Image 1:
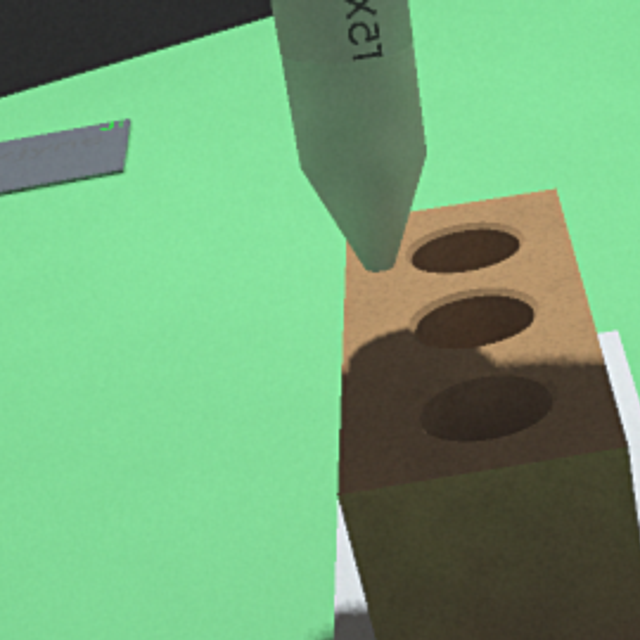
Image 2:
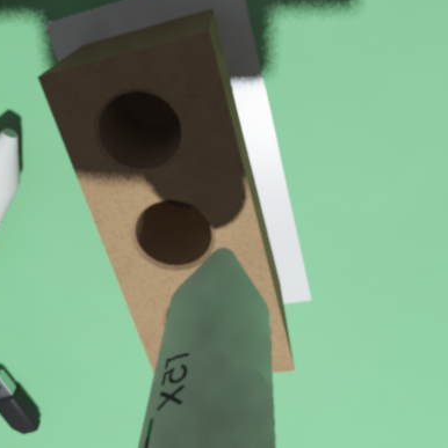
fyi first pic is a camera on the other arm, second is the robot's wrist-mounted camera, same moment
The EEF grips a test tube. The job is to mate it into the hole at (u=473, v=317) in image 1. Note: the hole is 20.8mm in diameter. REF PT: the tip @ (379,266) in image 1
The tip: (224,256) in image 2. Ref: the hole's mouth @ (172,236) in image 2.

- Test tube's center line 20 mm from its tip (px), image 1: (362,147)
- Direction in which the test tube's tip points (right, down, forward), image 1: [0.05, 0.83, 0.56]
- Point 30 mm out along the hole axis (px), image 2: (157,319)
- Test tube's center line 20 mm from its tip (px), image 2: (218,321)
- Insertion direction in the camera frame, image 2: [0.14, -0.38, 0.92]
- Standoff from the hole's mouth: 11.8 mm
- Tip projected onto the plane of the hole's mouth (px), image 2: (224,228)
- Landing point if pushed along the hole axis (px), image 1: (393,329)

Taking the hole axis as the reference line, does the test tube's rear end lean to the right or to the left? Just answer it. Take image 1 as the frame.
Right

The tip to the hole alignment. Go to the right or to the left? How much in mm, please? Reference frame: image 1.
13.9 mm right

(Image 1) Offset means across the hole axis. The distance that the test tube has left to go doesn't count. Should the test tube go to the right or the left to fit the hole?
It should go to the right.
